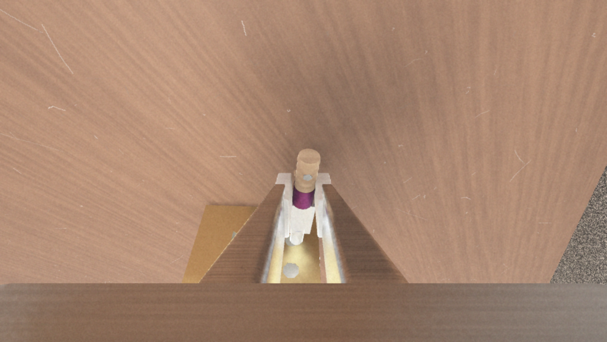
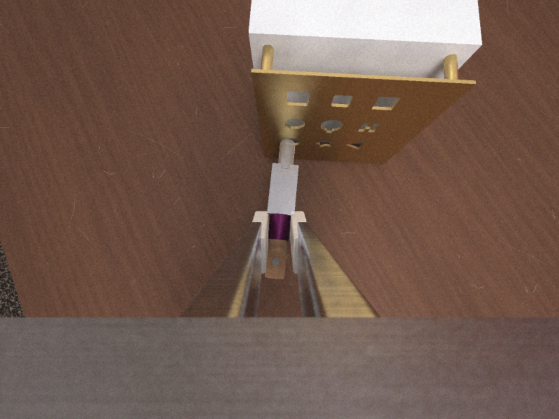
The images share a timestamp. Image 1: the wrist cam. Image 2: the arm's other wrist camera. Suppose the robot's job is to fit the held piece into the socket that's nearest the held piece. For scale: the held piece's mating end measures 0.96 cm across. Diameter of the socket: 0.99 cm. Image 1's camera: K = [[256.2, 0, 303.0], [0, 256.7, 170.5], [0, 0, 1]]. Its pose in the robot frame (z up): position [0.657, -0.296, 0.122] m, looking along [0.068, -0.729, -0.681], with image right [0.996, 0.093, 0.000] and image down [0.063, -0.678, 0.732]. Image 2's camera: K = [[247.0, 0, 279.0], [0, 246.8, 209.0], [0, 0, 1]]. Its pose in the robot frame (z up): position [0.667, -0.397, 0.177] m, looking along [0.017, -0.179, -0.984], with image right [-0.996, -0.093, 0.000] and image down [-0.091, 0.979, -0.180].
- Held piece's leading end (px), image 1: (296, 239)
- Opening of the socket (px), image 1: (291, 240)
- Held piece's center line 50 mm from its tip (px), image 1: (302, 197)
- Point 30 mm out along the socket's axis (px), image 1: (293, 217)
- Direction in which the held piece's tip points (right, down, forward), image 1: [-0.10, 0.69, 0.72]
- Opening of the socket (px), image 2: (292, 141)
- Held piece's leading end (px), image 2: (287, 142)
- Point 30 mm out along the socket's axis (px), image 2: (290, 187)
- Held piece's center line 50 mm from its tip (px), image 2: (280, 219)
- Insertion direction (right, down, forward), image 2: [0.06, -0.98, 0.18]
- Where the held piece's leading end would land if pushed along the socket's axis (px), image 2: (287, 141)
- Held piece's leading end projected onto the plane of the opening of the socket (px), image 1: (296, 239)
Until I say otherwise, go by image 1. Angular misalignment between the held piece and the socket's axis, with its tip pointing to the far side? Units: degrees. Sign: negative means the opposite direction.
-1
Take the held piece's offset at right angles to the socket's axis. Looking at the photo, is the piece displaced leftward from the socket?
No
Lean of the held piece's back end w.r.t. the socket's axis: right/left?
Right
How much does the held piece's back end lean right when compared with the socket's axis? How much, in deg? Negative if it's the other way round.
2
